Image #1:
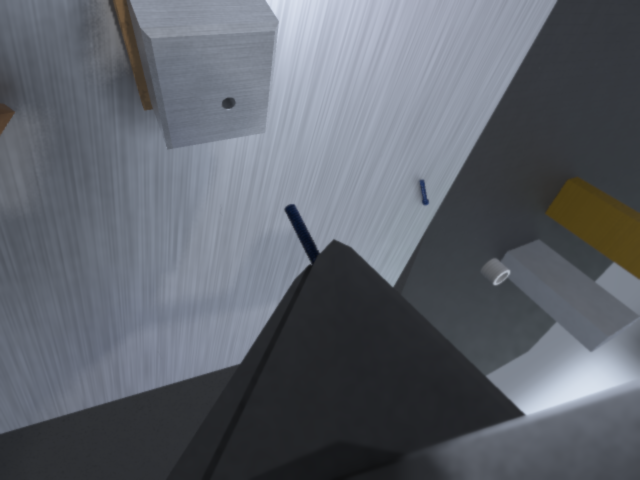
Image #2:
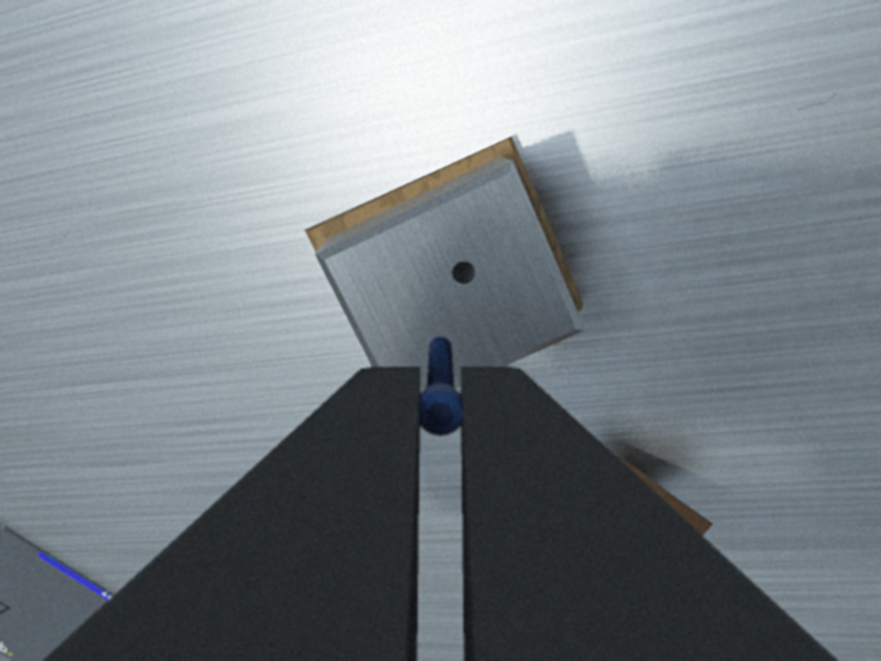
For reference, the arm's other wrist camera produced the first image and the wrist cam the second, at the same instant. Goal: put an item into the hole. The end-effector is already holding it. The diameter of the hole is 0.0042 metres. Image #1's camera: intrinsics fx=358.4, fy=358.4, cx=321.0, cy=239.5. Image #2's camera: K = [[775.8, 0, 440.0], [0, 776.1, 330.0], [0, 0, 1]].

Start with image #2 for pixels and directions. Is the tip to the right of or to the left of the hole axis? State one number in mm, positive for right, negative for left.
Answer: -4.9

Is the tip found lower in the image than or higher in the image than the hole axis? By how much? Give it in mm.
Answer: Lower, 1.4 mm

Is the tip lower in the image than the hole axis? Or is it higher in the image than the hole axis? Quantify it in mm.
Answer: Lower, 1.4 mm
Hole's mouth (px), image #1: [228, 103]
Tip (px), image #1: [289, 207]
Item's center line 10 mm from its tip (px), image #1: [306, 241]
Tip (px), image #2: [440, 347]
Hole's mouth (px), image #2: [463, 273]
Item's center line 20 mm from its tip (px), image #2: [440, 402]
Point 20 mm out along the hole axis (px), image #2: [470, 297]
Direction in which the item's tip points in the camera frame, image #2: [0.00, -0.25, 0.97]
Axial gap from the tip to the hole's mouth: 42.8 mm
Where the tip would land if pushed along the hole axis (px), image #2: [435, 280]
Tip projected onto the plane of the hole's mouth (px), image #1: [231, 88]

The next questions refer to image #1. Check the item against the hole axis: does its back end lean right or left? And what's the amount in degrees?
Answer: Right, 1°
